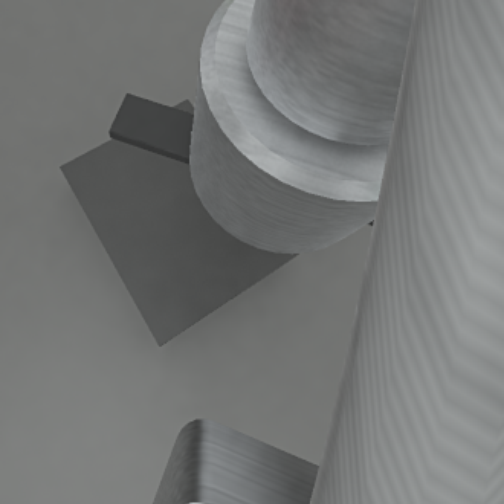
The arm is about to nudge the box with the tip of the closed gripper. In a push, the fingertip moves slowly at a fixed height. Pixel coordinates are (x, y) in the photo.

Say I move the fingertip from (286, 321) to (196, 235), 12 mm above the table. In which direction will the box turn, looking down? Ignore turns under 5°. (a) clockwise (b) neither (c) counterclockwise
b
